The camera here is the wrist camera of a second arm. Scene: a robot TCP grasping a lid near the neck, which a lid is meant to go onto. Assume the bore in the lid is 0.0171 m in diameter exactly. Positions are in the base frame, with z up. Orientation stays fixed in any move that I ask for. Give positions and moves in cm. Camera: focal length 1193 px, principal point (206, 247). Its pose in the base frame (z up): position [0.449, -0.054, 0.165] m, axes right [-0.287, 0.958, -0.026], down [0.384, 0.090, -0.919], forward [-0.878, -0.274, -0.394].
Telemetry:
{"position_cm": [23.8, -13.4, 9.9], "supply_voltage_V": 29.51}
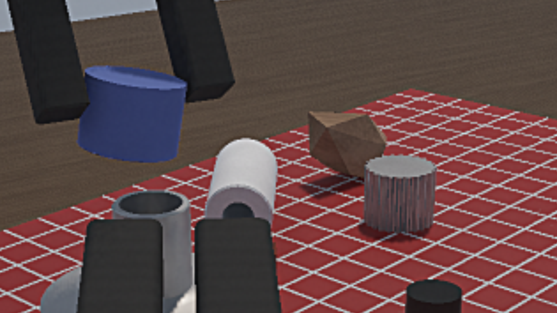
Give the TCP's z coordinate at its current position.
9.9

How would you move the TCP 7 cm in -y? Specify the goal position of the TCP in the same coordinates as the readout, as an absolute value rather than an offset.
[23.8, -20.4, 9.9]

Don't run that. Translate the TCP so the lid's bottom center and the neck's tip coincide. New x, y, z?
[23.2, -13.2, 8.6]
